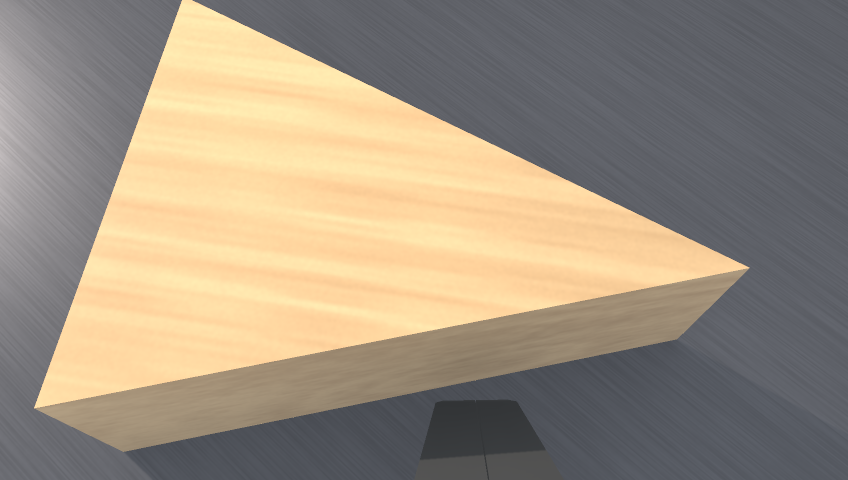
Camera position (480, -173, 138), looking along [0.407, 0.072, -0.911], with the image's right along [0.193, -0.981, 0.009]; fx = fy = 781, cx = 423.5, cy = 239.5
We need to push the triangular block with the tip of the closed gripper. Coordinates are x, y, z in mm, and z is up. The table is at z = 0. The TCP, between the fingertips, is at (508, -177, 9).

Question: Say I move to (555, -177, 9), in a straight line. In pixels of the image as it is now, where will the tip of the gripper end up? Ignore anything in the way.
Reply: (519, 169)

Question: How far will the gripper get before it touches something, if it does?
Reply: About 6 mm
